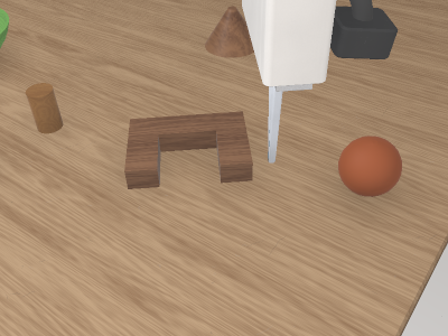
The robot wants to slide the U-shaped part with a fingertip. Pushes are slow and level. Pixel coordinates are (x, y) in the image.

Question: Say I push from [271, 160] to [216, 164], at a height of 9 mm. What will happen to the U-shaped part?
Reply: It slides, and turns clockwise by about 15° (seen from above).
